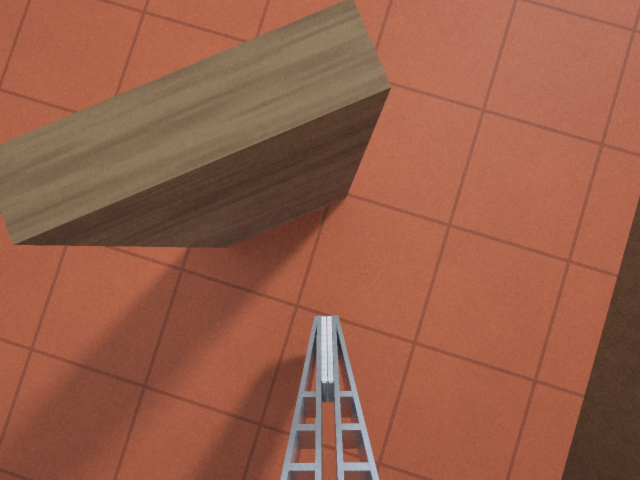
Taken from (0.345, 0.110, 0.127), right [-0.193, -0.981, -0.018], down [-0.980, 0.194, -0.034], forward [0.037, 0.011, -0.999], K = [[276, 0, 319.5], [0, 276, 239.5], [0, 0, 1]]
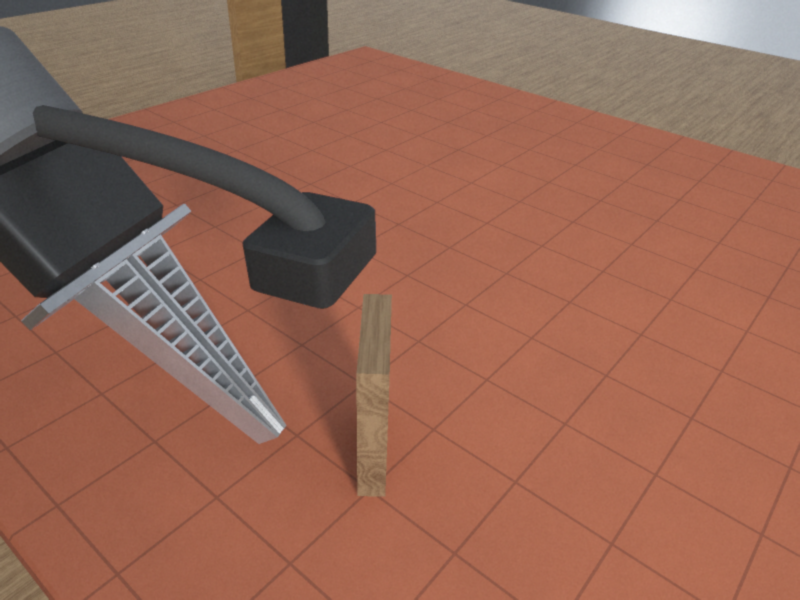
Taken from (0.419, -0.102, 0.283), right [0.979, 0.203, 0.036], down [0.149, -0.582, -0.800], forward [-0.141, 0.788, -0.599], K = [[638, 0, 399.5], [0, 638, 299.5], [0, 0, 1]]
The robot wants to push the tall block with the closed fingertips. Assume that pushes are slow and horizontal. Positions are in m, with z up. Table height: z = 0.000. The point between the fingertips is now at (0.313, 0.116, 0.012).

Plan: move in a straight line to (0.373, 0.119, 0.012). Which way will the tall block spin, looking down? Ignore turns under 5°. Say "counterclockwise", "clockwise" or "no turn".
counterclockwise

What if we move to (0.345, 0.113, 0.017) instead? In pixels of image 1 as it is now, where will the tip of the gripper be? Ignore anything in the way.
(319, 251)

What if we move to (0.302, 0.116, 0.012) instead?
(331, 353)
